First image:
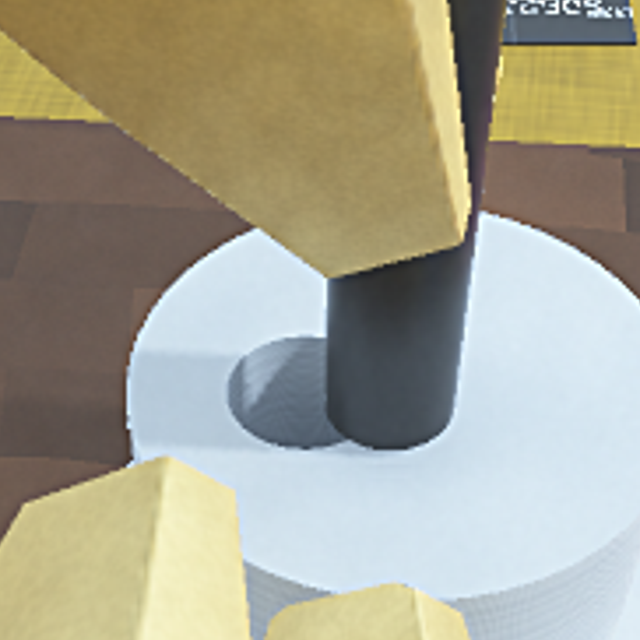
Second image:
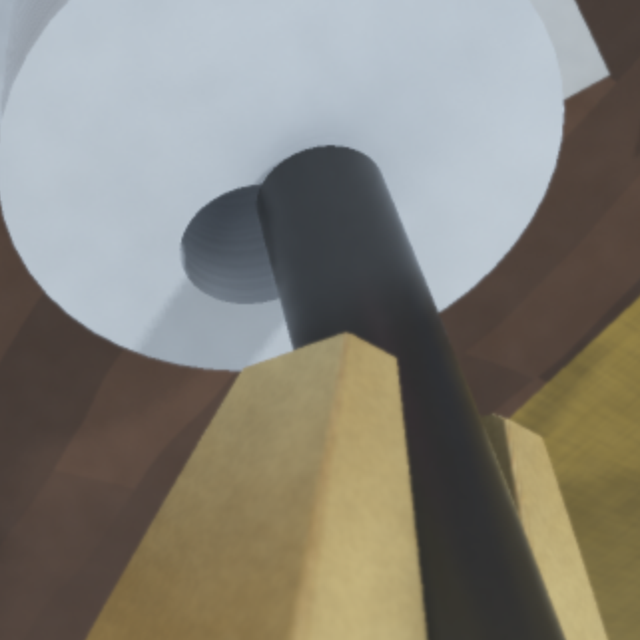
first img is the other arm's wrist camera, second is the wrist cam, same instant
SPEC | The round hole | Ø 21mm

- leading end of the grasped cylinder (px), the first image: [389, 402]
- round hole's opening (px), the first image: [304, 391]
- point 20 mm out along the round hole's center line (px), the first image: [306, 273]
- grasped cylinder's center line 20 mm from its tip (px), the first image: [398, 285]
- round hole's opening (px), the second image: [257, 246]
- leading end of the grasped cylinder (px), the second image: [321, 198]
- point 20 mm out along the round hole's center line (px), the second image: [282, 350]
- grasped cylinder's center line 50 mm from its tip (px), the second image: [424, 510]
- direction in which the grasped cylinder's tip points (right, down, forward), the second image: [-0.24, -0.78, 0.58]
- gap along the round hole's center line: 1.3 mm
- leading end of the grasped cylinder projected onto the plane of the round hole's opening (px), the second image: [319, 192]
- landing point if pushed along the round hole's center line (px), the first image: [388, 409]

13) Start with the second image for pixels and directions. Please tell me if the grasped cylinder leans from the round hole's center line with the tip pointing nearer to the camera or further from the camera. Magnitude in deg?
nearer, 1°

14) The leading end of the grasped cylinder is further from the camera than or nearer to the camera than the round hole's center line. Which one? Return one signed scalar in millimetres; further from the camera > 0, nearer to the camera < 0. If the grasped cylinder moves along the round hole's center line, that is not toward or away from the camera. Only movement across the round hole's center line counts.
-6.1

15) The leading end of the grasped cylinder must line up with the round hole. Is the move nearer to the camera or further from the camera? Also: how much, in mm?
further, 6.1 mm

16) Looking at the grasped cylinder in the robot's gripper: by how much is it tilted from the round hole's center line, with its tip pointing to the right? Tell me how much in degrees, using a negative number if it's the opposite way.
0

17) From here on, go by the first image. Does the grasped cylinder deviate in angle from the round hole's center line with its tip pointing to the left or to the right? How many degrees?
right, 1°

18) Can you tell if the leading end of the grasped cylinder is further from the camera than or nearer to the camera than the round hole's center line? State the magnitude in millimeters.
nearer, 2.7 mm

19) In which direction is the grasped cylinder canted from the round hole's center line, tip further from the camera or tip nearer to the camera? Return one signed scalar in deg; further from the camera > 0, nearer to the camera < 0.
1

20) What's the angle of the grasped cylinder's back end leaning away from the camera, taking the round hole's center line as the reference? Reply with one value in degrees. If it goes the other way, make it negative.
-1
